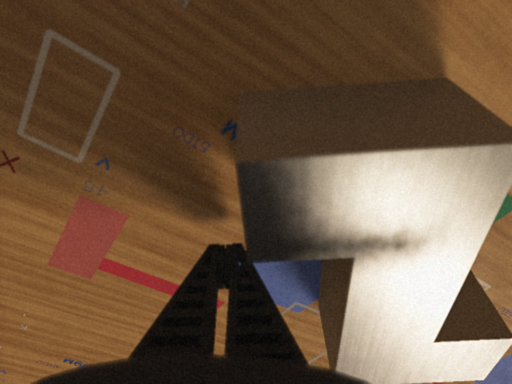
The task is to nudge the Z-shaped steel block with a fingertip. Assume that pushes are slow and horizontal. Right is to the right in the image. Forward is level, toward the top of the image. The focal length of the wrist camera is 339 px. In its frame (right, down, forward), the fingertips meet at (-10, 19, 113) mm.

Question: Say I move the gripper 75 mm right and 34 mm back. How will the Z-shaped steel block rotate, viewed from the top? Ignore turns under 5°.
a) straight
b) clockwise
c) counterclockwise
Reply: c
